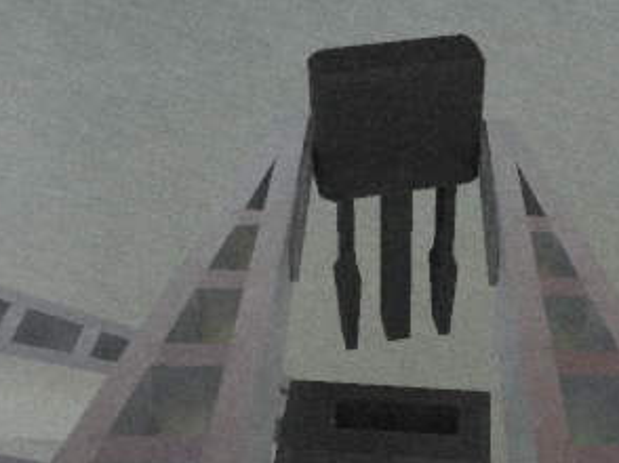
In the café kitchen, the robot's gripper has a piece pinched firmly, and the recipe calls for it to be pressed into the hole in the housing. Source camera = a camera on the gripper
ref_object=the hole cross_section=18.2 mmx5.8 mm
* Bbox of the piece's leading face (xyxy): [340, 311, 450, 350]

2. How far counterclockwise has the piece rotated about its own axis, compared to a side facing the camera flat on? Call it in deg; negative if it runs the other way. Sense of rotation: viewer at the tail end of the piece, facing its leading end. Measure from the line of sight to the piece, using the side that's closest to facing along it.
12.6
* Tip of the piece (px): x=395, y=330
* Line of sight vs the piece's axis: 44.3 deg
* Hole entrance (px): x=396, y=416
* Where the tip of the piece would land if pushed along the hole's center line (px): x=394, y=372

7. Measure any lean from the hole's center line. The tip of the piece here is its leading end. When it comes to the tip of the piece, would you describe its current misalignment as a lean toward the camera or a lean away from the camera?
Away

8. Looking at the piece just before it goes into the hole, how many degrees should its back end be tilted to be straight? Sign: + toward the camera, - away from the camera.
-4.6°

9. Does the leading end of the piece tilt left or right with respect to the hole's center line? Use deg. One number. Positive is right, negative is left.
1.0

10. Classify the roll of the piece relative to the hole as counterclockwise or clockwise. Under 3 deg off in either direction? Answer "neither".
Counterclockwise

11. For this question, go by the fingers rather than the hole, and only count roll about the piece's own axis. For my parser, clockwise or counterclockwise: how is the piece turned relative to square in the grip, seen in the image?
counterclockwise

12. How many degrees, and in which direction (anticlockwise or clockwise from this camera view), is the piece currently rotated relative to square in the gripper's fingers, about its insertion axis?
13.2°, anticlockwise

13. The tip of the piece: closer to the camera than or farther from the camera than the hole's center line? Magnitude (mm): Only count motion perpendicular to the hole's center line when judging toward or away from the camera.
9 mm farther
